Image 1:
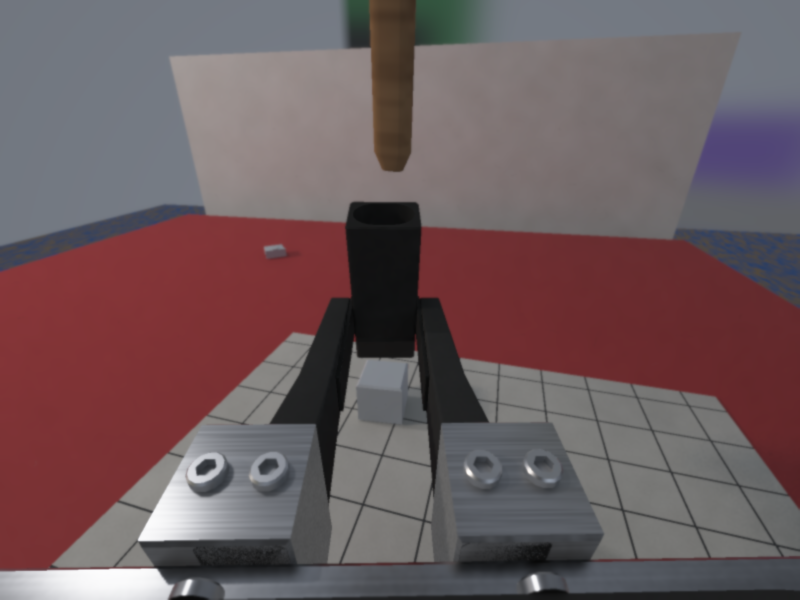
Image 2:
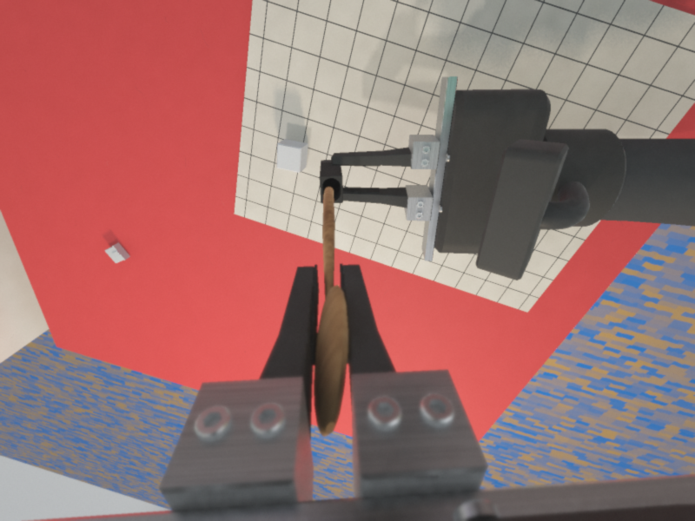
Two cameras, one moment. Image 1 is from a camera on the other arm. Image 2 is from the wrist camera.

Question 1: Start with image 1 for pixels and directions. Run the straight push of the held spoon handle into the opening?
Not yet. Roll the held spoon handle 15 deg counterclockwise, as seen from its tail end. Then guide it straight in.
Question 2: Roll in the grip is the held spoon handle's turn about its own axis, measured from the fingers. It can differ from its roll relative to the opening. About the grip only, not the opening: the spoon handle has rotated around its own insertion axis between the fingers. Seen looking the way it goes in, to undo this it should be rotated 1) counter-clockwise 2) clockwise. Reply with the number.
1
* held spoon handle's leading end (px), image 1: (392, 169)
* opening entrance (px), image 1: (383, 213)
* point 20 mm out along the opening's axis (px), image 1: (382, 126)
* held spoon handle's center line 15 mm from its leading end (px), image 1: (392, 97)
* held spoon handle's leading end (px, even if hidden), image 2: (328, 191)
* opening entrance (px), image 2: (331, 190)
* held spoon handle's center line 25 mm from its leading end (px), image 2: (328, 206)
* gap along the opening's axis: 10.3 mm
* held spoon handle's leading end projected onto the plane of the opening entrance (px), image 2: (328, 186)
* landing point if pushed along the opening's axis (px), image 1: (392, 210)
